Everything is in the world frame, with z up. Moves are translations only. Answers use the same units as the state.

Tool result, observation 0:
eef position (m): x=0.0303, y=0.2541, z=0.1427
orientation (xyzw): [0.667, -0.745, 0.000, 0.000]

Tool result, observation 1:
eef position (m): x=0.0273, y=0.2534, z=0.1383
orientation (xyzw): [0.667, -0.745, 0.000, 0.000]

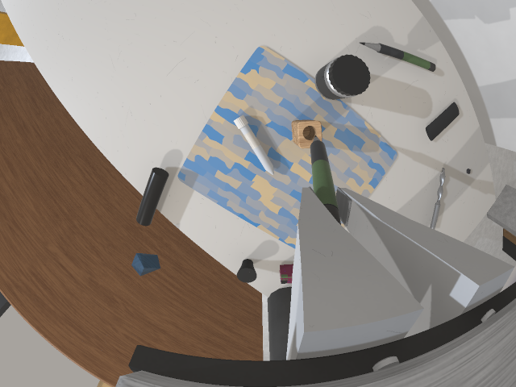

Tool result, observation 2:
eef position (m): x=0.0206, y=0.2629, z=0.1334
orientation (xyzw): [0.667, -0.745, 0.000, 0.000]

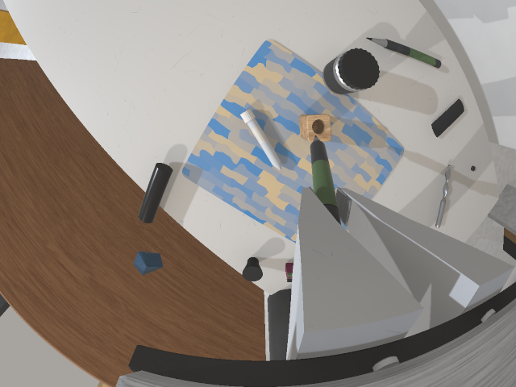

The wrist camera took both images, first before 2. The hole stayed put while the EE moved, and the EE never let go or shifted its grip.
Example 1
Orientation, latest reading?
[0.667, -0.745, 0.000, 0.000]
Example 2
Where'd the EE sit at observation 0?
x=0.0303, y=0.2541, z=0.1427
